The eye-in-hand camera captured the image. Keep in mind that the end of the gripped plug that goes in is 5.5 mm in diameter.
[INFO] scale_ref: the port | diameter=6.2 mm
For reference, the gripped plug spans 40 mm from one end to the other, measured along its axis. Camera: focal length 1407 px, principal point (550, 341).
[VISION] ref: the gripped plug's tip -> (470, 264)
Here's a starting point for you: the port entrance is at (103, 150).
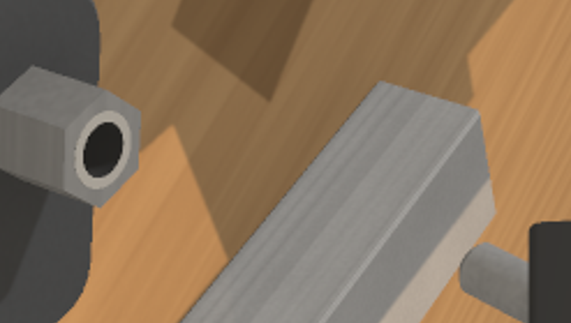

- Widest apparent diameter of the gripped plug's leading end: 39 px
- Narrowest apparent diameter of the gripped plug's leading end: 19 px
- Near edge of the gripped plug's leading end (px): (461, 260)
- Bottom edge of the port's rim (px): (94, 177)
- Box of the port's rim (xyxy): [82, 121, 123, 177]
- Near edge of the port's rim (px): (84, 143)
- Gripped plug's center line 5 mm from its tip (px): (510, 284)
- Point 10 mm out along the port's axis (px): (178, 175)
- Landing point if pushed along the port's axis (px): (132, 149)

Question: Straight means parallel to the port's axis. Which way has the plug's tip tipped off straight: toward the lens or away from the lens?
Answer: Away from the lens, by 6°.

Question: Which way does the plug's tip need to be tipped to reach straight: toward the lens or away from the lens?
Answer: Toward the lens, by 6°.

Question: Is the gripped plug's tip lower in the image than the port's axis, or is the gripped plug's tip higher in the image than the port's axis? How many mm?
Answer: Higher, 1.1 mm

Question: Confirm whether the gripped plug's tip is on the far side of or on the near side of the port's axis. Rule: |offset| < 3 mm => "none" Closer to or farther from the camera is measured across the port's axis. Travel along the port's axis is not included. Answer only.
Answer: Far side

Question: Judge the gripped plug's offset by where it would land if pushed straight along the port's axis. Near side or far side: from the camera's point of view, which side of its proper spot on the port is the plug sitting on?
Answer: Far side

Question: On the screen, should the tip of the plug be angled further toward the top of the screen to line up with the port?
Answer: No

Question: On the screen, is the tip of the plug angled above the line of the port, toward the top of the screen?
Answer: Yes
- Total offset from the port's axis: 4.7 mm
